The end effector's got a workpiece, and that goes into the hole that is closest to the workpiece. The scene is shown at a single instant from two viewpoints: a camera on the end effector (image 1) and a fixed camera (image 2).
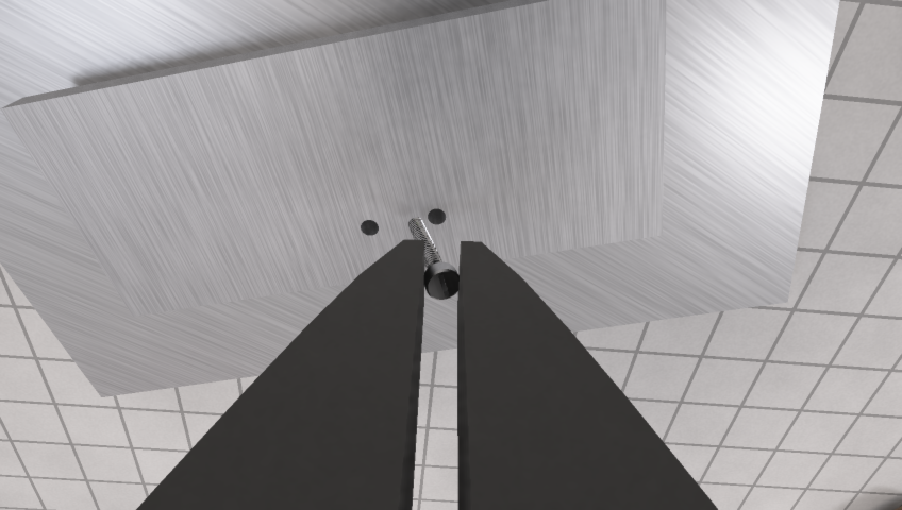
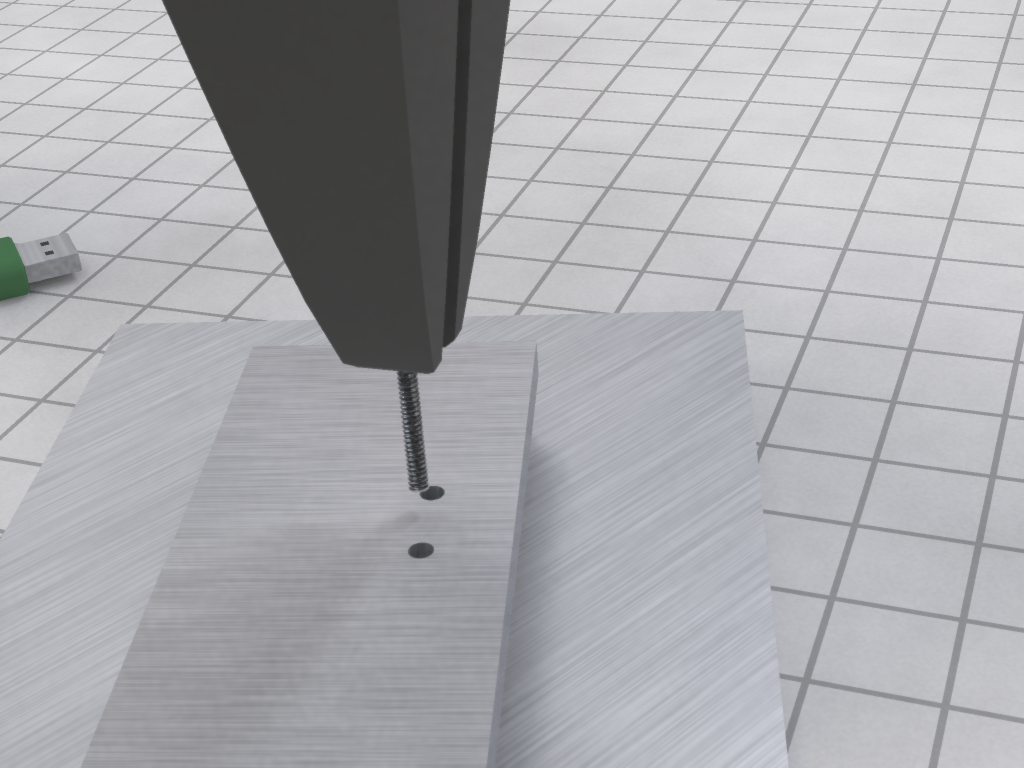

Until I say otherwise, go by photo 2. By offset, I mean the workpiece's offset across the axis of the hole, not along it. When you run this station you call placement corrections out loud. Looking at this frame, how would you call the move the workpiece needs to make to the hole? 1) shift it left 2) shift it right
2

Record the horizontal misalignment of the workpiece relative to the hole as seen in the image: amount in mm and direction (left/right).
1.8 mm left

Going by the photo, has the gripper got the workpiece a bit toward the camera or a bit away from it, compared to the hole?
A bit toward the camera, 3.6 mm.

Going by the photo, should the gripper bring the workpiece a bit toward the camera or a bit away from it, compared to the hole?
A bit away from the camera, 3.6 mm.

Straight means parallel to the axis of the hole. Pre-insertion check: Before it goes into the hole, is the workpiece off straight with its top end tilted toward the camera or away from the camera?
Its top end is tilted 15.0° away from the camera.

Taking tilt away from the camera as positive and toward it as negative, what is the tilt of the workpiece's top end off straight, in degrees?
+15.0°
